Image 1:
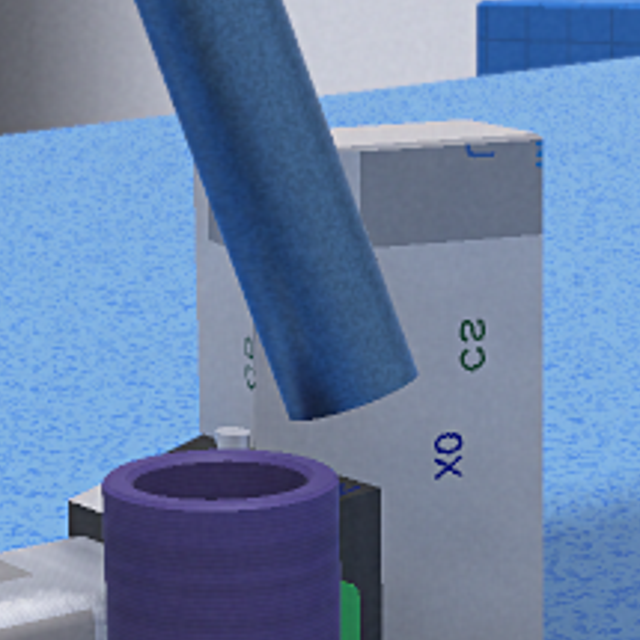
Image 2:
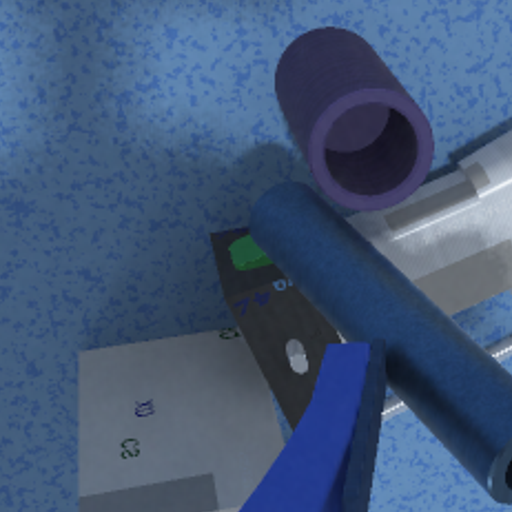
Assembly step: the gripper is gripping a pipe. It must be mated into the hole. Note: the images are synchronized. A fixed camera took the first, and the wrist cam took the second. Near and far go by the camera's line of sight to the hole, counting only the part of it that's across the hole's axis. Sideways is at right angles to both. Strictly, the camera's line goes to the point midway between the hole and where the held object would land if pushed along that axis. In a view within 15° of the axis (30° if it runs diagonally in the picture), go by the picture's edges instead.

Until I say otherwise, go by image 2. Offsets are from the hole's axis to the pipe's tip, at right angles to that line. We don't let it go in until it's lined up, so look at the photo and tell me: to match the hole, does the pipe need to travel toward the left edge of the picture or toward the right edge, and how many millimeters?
Toward the right edge, 16.6 mm

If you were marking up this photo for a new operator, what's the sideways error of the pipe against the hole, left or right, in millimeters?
Left, 16.6 mm

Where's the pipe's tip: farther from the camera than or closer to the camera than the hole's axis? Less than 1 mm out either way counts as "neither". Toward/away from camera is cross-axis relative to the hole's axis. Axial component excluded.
farther

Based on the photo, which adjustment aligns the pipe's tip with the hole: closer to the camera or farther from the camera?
closer

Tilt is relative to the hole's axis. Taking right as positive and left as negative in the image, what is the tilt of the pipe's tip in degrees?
-13°

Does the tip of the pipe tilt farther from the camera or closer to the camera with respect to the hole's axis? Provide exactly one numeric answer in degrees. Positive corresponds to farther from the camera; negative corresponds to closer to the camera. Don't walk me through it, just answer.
-13

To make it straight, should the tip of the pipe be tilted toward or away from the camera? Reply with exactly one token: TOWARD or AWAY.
AWAY

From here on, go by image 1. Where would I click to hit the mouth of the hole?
(219, 475)

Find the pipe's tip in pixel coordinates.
(353, 395)

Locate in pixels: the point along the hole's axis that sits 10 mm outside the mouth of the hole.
(216, 361)

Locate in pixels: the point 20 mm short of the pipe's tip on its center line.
(276, 186)

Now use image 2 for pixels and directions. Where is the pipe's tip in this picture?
(285, 217)

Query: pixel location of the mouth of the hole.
(372, 152)

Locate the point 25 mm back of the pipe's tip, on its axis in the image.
(364, 296)

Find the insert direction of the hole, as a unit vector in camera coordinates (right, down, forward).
[-0.27, -0.48, 0.84]

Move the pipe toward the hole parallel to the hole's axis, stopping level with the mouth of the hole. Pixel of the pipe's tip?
(281, 207)

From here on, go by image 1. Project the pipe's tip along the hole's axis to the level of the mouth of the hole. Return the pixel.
(354, 441)
